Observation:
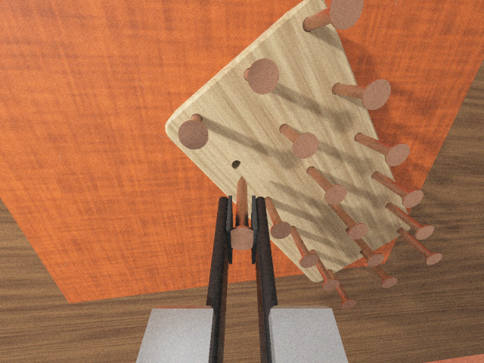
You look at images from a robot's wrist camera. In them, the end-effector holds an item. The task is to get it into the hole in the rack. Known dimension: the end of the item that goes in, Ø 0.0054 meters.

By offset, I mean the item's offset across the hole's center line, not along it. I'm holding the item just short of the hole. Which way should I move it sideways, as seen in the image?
Left.
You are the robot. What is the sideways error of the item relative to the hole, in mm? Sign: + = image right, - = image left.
+1.0 mm
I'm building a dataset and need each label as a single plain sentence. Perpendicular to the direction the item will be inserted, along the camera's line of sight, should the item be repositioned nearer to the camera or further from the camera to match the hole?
It should be repositioned nearer to the camera.
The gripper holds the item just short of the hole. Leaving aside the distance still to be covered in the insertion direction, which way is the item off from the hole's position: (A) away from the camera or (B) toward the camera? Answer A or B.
A
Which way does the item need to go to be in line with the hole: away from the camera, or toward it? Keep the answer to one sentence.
It needs to go toward the camera.
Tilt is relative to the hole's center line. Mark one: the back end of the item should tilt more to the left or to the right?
right
